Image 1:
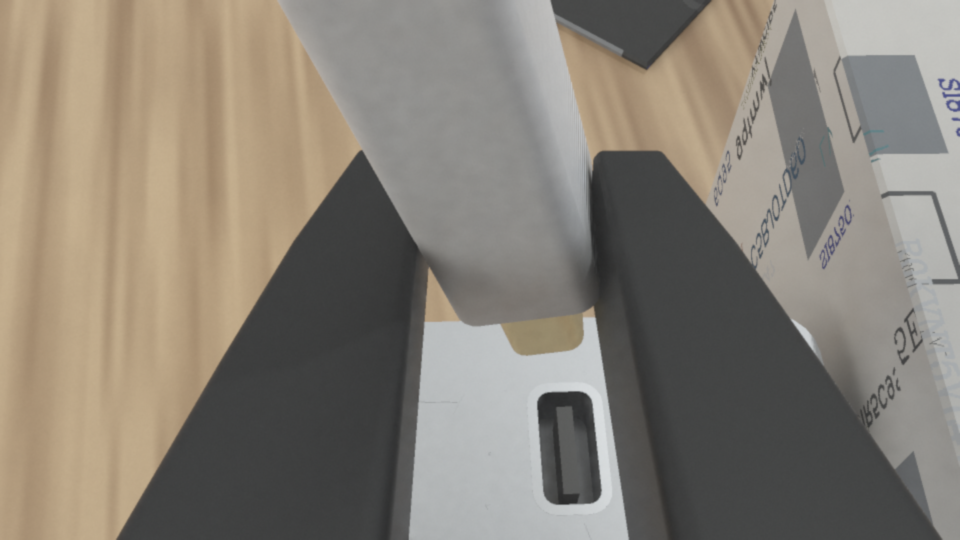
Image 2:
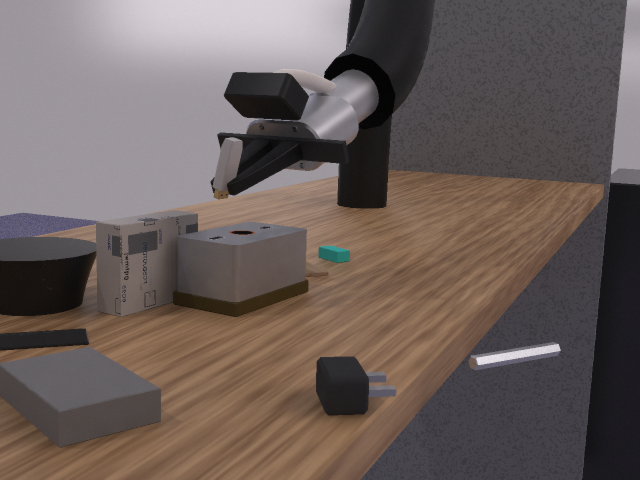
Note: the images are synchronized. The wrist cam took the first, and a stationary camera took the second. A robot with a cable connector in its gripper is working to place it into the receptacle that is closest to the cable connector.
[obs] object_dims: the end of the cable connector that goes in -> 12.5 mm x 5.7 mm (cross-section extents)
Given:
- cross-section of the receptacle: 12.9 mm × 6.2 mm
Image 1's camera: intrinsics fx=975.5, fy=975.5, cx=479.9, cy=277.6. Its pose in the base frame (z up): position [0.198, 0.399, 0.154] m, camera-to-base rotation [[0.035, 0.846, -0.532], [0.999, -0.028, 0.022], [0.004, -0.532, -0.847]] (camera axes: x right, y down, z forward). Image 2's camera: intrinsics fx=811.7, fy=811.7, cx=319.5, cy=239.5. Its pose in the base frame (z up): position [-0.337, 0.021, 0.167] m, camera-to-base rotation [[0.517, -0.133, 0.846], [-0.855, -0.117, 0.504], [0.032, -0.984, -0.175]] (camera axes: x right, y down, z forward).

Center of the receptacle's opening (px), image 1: (568, 446)
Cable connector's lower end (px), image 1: (545, 284)
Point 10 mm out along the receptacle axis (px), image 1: (576, 407)
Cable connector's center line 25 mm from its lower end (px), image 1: (461, 70)
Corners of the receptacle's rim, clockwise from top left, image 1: (535, 392), (591, 390), (603, 503), (544, 505)
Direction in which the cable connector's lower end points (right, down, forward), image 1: [0.25, 0.51, 0.83]
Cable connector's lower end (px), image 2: (220, 197)
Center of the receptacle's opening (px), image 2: (216, 238)
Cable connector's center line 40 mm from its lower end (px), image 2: (231, 148)
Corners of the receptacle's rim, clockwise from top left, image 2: (207, 238), (218, 236), (224, 237), (214, 239)
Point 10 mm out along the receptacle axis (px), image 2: (216, 225)
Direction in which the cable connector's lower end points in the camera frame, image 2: [-0.25, 0.92, 0.30]
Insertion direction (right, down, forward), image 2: [-0.03, 0.98, 0.17]
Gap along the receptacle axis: 32.2 mm
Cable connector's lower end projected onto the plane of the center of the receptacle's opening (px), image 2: (220, 238)
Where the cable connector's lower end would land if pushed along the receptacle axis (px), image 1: (527, 442)

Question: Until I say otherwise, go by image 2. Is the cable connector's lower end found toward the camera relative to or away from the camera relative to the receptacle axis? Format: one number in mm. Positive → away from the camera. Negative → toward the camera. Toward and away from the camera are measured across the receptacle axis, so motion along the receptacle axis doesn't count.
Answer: -3.2

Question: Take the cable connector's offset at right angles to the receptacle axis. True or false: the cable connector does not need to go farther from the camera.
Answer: False

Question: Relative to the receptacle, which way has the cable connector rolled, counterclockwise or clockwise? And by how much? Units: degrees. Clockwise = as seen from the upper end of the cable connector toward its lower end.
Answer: Clockwise, 2 deg

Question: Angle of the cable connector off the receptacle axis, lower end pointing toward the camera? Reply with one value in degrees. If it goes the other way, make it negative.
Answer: -9

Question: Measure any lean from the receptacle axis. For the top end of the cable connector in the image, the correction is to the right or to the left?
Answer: left

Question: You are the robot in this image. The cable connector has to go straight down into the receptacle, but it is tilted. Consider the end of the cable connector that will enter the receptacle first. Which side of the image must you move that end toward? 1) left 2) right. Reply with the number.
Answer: 2

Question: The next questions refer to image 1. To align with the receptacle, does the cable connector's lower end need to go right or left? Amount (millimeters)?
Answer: Right, 4.4 mm

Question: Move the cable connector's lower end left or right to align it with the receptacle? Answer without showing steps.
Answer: Right
